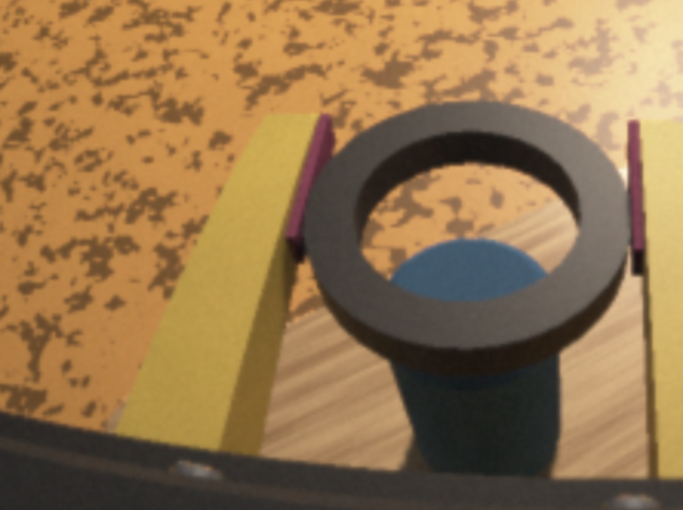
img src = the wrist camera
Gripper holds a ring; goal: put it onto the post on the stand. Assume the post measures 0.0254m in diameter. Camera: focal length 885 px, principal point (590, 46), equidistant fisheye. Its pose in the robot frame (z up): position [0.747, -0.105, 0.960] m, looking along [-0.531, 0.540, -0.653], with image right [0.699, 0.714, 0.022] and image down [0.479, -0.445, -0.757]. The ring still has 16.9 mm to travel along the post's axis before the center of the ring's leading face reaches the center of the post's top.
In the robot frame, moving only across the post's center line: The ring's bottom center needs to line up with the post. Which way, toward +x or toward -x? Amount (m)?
-x, 0.0029 m
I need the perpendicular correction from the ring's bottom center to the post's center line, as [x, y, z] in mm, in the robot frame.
[-2.9, 0.1, 0.0]
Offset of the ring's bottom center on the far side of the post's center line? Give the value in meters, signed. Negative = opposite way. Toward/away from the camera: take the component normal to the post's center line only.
-0.0025
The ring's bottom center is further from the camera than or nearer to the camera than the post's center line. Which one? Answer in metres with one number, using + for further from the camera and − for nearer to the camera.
-0.0025
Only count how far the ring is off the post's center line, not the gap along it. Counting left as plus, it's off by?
-1.5 mm
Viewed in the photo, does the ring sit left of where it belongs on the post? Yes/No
No
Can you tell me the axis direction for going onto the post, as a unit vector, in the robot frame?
[0.00, 0.00, -1.00]
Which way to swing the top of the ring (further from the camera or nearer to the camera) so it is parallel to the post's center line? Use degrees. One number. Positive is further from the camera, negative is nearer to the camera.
-3
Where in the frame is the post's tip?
(466, 302)
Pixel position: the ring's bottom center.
(469, 242)
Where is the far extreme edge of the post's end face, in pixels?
(457, 241)
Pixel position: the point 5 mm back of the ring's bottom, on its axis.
(467, 215)
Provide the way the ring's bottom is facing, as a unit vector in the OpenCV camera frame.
[-0.04, 0.79, 0.61]
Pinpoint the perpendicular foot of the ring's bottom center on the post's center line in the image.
(454, 227)
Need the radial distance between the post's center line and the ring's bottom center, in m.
0.0029 m
